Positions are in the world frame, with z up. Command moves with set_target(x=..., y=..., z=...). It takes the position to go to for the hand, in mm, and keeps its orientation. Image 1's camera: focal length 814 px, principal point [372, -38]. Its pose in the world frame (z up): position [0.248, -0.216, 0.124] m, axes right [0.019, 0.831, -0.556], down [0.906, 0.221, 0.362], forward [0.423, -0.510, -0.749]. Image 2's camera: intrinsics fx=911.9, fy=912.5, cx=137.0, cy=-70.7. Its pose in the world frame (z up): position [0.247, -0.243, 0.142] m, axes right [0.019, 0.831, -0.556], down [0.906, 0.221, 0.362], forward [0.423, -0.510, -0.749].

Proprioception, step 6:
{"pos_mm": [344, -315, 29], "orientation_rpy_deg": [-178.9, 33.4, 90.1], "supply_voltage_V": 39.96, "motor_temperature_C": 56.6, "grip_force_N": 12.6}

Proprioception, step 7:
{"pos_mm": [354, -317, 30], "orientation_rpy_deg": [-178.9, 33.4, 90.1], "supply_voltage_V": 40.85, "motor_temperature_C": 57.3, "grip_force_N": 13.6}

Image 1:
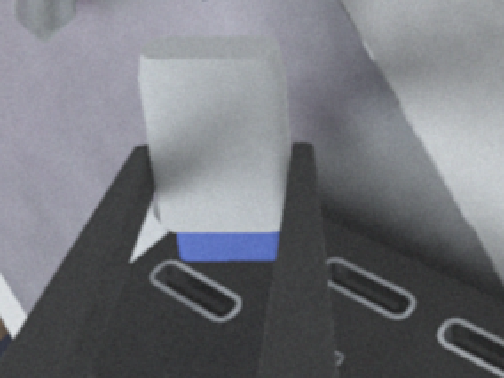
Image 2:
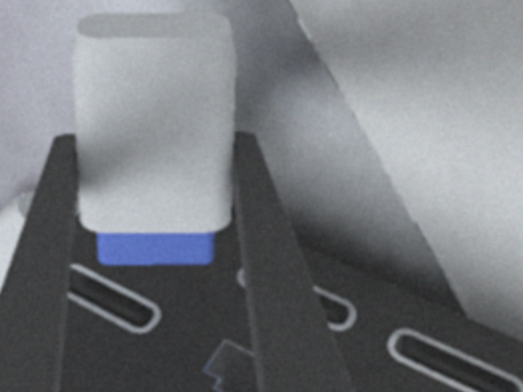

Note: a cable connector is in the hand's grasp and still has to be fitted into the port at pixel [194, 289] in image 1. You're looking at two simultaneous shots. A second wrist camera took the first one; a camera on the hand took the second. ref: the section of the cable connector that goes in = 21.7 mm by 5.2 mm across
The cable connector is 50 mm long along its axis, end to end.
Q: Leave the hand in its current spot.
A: set_target(x=354, y=-317, z=30)
